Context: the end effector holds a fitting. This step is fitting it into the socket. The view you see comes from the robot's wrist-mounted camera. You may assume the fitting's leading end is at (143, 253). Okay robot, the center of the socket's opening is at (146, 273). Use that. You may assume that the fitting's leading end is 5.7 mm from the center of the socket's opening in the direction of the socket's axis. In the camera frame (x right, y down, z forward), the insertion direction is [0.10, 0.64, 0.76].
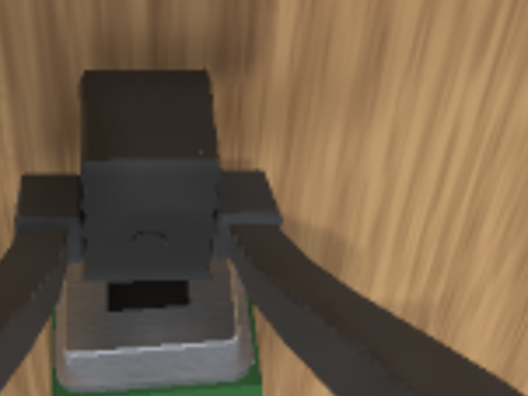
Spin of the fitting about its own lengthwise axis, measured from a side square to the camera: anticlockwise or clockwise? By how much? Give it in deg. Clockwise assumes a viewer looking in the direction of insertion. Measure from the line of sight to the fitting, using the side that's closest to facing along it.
Anticlockwise, 4°
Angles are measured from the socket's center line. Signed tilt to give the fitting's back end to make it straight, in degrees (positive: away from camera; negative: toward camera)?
-3°
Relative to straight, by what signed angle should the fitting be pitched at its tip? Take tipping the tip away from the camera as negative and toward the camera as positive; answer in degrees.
-3°
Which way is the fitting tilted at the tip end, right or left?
Left
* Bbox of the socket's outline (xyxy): [106, 238, 188, 310]
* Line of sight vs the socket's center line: 33°
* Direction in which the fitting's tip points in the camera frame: [-0.01, 0.69, 0.73]
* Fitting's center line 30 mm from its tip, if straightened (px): (123, 127)
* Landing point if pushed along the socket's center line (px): (146, 274)
